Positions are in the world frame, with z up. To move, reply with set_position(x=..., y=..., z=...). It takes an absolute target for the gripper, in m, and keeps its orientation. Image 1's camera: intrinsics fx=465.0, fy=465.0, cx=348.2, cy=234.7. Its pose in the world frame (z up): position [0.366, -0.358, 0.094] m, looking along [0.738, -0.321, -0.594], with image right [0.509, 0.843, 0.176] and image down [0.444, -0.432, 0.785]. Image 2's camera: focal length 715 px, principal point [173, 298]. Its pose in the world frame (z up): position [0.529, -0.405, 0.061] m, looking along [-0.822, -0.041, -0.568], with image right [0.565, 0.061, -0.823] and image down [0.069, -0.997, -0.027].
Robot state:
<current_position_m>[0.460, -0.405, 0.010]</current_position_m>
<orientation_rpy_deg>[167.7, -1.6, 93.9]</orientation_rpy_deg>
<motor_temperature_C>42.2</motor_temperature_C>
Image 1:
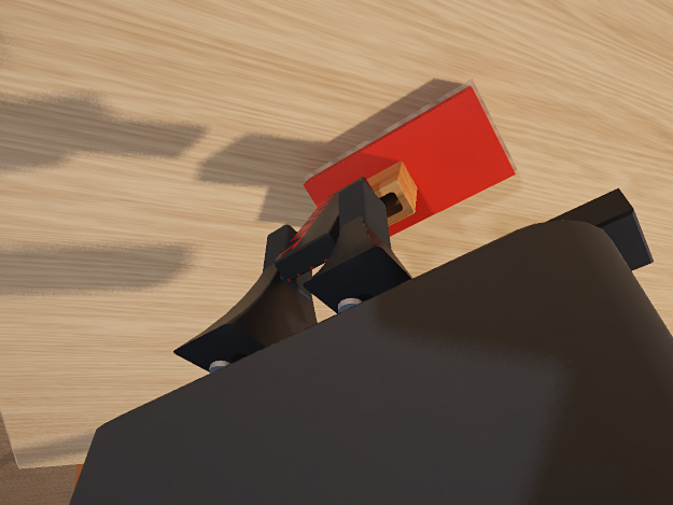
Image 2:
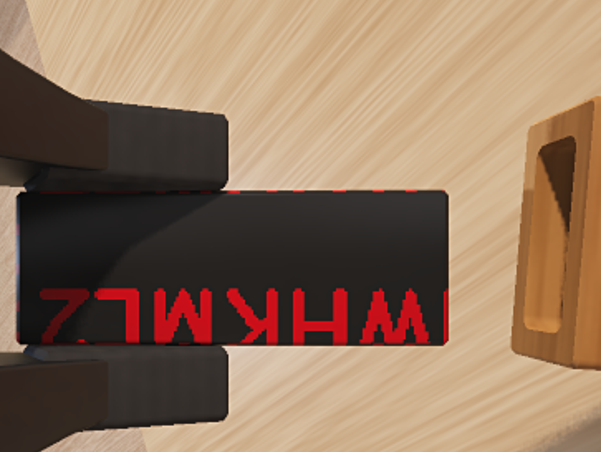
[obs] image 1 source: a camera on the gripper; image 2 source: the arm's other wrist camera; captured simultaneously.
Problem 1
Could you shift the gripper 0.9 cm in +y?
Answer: set_position(x=0.460, y=-0.396, z=0.010)
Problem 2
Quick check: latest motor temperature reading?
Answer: 42.2 C
